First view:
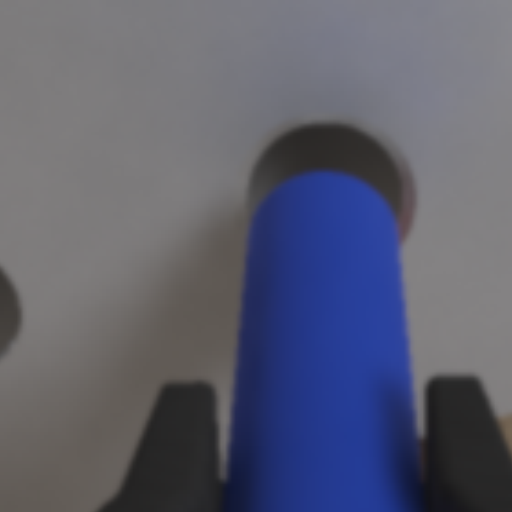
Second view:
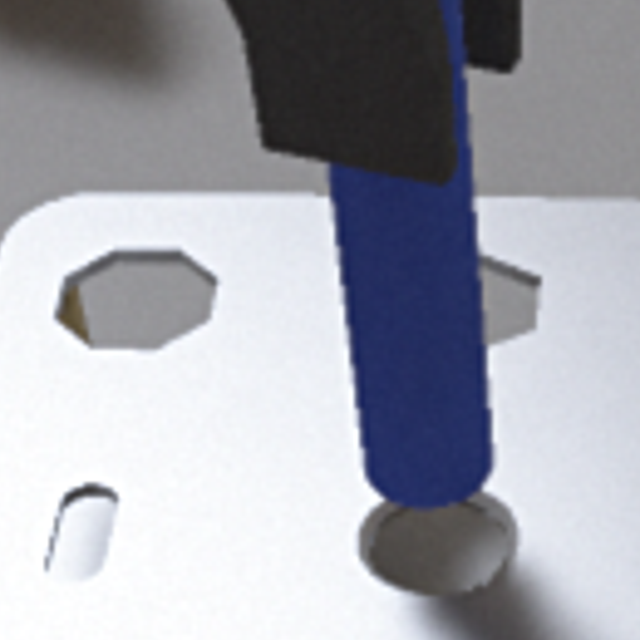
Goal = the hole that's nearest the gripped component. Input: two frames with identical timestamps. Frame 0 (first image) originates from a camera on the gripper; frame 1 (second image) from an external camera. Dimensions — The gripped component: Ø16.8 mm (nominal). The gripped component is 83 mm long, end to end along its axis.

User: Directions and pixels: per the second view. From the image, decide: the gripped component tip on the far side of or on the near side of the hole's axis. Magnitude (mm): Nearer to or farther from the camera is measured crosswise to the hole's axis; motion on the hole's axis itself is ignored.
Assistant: 0.2 mm to the near side
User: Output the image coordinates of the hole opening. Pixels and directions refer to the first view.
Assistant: (324, 202)
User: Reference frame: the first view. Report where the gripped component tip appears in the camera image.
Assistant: (322, 244)
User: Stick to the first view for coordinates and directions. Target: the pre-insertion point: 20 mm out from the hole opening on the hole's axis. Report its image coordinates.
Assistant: (325, 270)
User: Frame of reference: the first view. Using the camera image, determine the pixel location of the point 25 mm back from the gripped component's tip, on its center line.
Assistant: (323, 343)
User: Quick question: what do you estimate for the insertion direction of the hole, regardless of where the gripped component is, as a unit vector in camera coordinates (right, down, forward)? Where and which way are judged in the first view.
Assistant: [0.03, -0.53, 0.85]
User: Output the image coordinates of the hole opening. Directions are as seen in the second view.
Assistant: (437, 538)
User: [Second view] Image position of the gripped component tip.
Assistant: (429, 463)
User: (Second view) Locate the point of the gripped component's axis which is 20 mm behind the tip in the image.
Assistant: (416, 339)
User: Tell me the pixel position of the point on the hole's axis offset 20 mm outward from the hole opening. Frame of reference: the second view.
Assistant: (426, 421)
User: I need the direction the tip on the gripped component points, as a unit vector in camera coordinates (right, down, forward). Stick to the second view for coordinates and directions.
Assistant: [0.03, 0.62, 0.79]
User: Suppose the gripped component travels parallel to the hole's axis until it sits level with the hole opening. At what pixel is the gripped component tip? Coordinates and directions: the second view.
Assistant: (436, 539)
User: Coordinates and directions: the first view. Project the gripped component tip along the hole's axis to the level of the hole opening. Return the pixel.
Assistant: (322, 201)
